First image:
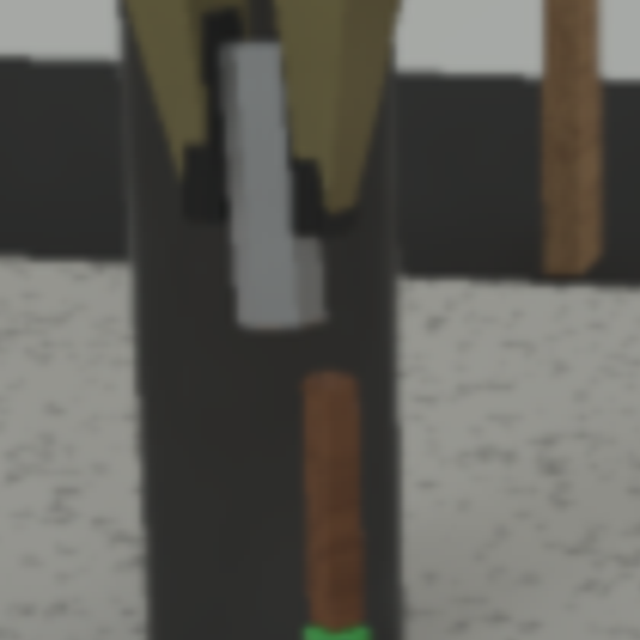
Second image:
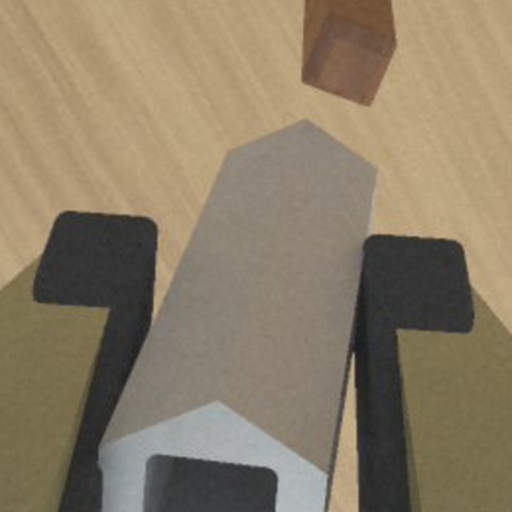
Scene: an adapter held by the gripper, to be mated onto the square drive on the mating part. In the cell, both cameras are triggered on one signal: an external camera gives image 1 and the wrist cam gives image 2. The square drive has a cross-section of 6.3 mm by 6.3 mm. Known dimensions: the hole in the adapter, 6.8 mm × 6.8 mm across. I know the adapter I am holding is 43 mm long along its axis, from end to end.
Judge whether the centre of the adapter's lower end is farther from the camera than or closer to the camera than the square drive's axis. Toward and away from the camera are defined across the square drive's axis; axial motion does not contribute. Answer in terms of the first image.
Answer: closer

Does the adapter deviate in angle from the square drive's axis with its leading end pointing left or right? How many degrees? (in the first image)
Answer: 2.2° right

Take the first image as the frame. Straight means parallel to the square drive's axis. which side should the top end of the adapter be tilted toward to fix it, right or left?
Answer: right

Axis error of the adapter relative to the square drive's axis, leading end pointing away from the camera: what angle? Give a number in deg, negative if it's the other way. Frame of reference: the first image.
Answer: -6.4

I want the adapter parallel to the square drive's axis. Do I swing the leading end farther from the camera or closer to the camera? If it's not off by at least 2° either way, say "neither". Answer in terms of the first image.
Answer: farther

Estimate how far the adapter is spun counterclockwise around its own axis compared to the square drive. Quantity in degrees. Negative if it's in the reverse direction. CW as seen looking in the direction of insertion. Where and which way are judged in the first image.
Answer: +16.4
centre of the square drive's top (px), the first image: (330, 375)
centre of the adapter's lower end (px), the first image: (282, 322)
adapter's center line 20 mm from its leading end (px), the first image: (273, 194)
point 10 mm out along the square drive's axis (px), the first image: (328, 314)
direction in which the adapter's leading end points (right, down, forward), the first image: [0.05, 0.99, 0.16]
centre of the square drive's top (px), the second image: (349, 67)
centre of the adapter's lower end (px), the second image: (299, 198)
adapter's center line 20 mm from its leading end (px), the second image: (266, 315)
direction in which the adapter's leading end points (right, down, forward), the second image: [0.06, -0.22, 0.97]
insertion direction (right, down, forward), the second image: [-0.03, -0.29, 0.96]
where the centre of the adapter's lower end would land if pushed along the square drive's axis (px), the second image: (301, 146)
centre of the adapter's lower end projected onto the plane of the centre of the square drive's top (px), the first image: (283, 383)

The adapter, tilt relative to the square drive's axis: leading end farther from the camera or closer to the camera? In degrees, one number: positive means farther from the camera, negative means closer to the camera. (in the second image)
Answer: +4.2

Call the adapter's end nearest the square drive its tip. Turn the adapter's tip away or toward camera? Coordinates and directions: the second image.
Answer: toward

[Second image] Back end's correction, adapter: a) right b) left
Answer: a

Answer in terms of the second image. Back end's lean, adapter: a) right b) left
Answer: b
